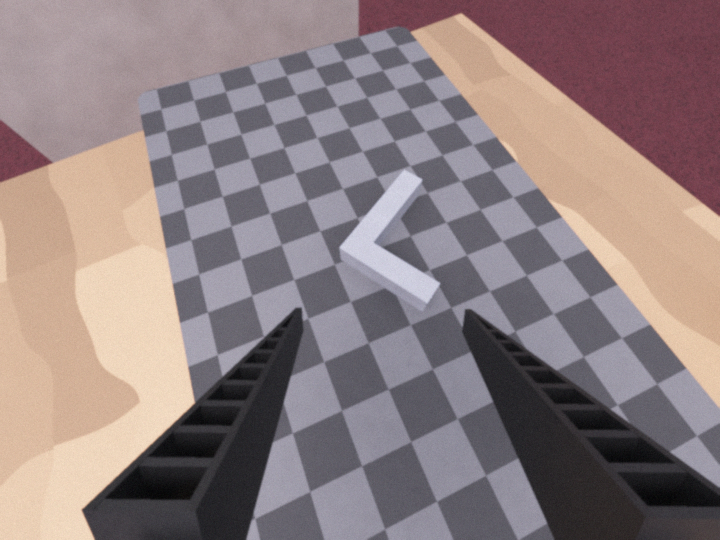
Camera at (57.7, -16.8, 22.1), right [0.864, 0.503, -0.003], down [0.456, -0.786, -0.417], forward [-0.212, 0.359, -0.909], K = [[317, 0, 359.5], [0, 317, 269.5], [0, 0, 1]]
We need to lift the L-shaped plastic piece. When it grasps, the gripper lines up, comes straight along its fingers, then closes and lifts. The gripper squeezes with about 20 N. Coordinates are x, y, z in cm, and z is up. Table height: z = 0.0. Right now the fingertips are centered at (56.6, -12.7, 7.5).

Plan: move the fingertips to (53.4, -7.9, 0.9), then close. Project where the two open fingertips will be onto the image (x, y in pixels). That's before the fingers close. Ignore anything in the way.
(318, 267) and (421, 268)

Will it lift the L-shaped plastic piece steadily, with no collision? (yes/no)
no
